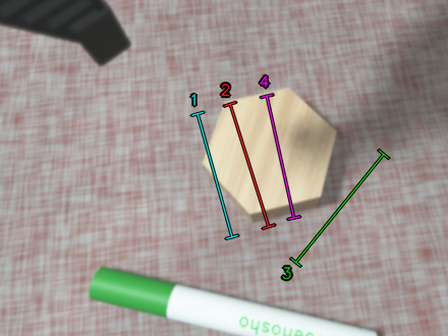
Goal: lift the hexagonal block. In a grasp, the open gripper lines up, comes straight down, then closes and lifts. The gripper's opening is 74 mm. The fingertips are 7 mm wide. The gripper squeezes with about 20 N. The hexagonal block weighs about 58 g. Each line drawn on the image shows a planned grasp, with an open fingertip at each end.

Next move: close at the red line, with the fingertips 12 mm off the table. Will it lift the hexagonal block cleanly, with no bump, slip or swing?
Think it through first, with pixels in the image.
Open fingertips: [230, 104] and [268, 226]
Way in: clear.
The fingers overlap it by 16 mm from their tips.
Width at the pads: 62 mm
Once gripped, the pads press on it head-on.
Weight: about 58 g
Center of mass: [270, 155], 13 mm horizontally from the middle of where it's gripped
The pads can hold that.
Answer: Yes
